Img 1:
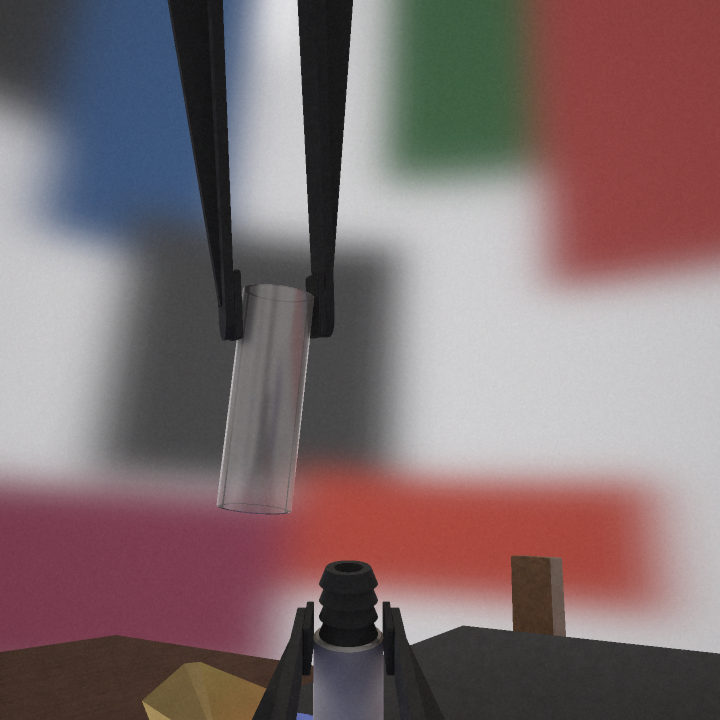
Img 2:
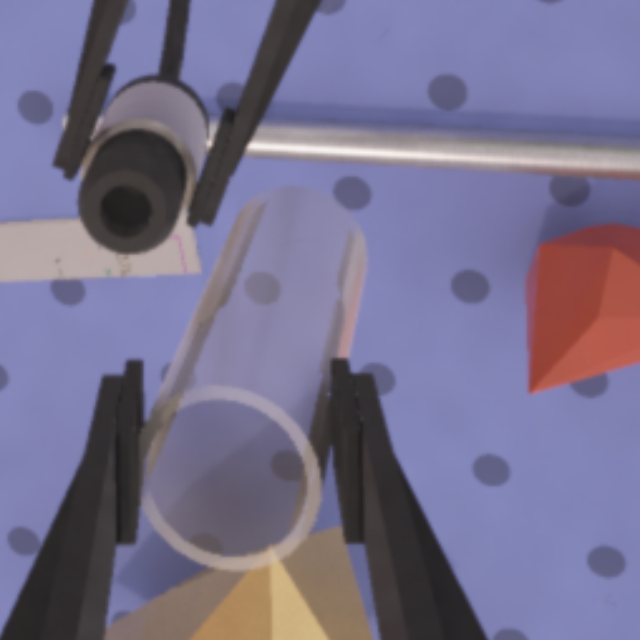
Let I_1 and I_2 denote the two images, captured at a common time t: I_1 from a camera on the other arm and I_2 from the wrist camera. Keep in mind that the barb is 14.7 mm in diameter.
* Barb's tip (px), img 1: (348, 567)
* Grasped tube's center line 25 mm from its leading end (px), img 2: (269, 343)
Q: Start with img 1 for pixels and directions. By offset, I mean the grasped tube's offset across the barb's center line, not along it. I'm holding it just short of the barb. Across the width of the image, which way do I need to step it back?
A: To the right.
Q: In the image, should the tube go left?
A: No
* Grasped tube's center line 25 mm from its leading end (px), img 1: (266, 403)
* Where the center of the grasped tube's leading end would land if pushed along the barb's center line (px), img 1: (253, 578)
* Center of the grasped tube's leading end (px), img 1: (254, 508)
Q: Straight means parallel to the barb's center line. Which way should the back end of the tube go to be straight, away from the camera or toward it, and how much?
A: Toward the camera, 6 degrees.
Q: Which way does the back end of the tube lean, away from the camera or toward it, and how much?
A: Away from the camera, 6 degrees.
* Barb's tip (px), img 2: (125, 211)
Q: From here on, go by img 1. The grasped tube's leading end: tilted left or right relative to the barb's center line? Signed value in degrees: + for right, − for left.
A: -6
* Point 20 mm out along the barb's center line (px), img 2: (107, 261)
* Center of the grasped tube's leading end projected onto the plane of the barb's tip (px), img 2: (297, 212)
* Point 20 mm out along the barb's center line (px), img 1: (348, 486)
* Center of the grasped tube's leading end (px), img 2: (297, 252)
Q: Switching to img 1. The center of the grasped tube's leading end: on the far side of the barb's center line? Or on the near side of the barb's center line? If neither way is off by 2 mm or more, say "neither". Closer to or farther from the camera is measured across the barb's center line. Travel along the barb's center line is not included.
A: Near side
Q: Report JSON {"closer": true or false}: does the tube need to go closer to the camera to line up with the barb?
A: {"closer": false}
